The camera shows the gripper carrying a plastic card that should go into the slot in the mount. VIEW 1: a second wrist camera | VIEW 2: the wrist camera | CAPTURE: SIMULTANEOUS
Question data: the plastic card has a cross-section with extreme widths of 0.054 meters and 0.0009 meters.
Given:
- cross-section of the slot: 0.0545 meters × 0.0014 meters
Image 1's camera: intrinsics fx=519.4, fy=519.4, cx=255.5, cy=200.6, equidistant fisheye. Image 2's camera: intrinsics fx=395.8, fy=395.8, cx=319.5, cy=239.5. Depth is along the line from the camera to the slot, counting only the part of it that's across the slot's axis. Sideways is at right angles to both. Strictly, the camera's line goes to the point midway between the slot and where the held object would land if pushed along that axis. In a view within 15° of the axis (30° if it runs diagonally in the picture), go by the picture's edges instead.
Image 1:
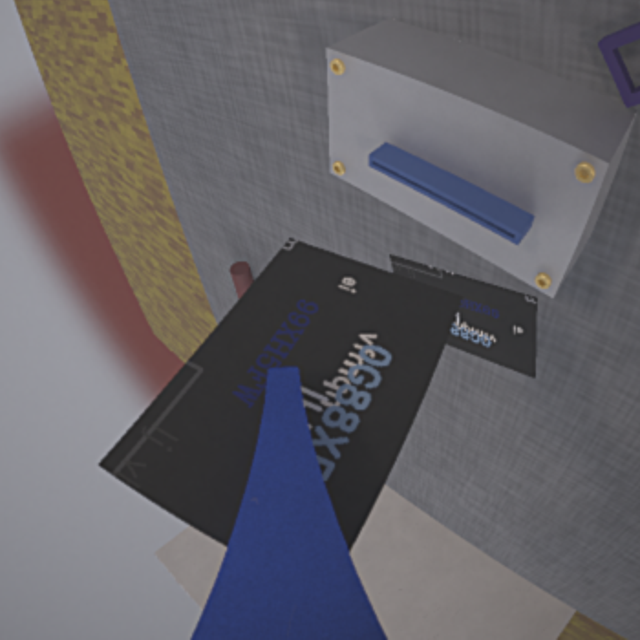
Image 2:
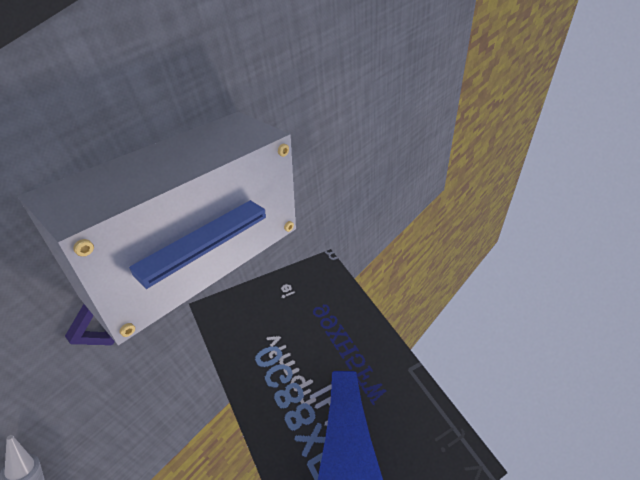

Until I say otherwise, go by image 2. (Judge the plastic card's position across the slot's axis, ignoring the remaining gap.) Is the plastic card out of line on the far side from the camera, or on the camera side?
On the camera side, 4 mm.
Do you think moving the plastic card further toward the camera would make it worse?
Yes
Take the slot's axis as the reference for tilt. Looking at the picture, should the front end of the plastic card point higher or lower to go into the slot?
lower
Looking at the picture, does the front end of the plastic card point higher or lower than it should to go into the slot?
higher
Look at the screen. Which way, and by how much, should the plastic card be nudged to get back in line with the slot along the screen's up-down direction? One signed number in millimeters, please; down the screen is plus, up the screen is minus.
+3 mm
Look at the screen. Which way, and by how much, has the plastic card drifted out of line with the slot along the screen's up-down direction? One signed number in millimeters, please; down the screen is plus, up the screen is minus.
-3 mm
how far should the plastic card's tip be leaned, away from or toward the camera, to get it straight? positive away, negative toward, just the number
-4°
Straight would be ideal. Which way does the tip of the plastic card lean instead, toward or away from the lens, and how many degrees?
Away from the lens, 4°
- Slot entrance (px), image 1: x=439, y=197
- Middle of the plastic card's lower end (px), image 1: x=373, y=266
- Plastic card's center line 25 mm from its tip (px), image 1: x=337, y=327
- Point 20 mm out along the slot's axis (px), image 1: x=403, y=231
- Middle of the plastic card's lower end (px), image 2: x=265, y=274
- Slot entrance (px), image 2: x=211, y=245
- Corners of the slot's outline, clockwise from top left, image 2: x=150, y=279, x=260, y=214, x=261, y=217, x=151, y=282
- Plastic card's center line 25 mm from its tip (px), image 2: x=298, y=329
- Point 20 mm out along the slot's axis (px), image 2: x=242, y=269
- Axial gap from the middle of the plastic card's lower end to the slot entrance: 3.3 cm
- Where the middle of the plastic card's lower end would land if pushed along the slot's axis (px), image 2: x=210, y=234
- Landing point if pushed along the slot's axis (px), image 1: x=435, y=208
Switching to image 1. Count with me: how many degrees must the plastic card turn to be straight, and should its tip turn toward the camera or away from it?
13 degrees, toward the camera.
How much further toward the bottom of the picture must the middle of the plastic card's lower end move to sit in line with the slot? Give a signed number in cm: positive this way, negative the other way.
-0.2
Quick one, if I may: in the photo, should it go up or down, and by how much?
Up, 2 mm
